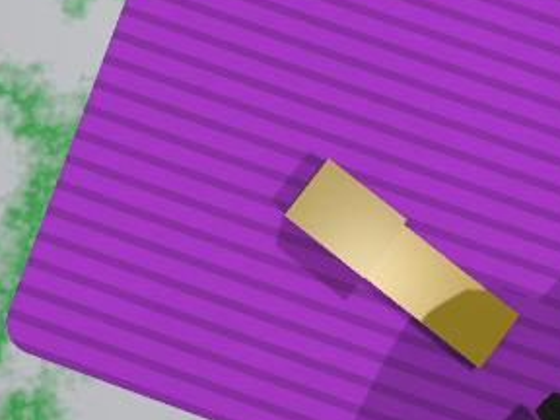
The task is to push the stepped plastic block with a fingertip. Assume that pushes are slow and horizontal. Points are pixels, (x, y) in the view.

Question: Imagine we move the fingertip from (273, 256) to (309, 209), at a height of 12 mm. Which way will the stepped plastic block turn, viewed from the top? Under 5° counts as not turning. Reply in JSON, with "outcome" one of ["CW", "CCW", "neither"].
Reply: {"outcome": "CW"}
